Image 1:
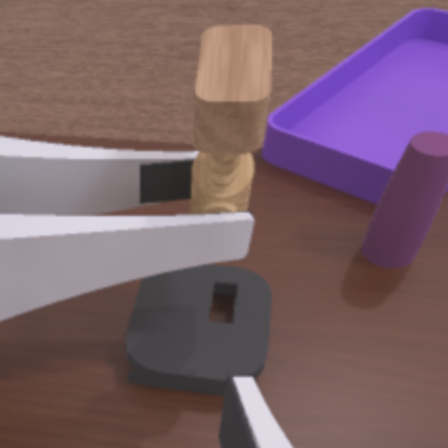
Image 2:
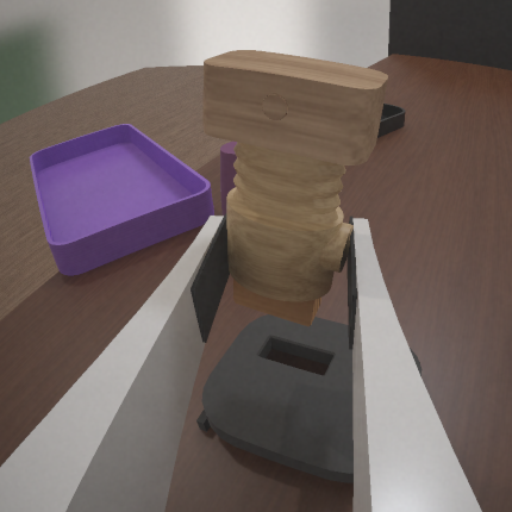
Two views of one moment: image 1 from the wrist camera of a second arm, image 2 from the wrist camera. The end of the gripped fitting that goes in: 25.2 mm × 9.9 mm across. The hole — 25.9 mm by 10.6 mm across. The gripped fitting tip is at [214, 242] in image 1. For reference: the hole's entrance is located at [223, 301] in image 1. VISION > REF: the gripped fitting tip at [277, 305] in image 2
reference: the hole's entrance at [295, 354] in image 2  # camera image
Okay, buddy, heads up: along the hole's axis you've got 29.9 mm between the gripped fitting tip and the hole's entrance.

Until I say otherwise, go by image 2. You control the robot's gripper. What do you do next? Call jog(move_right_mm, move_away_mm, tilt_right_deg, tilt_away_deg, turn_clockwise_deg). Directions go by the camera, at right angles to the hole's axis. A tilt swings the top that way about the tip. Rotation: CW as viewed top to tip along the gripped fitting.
jog(5.0, 5.4, -6, 3, 3)

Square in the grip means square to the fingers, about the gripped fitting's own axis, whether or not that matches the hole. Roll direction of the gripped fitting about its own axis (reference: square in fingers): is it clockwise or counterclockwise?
clockwise
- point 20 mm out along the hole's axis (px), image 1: [228, 266]
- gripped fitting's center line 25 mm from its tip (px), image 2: [281, 240]
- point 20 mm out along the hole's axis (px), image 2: [293, 315]
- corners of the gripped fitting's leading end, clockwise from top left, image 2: [248, 285], [318, 306], [308, 326], [235, 303]
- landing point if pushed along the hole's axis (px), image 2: [283, 366]
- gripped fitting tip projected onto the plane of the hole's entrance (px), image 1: [208, 296]
